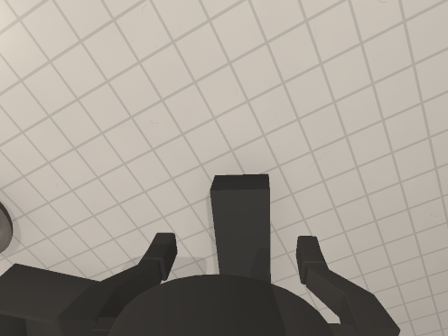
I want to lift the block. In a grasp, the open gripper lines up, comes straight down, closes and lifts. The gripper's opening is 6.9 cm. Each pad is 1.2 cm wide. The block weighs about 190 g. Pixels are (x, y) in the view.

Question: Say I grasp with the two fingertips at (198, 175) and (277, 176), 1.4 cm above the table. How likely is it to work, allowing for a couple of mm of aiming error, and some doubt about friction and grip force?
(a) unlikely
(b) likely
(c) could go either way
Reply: c
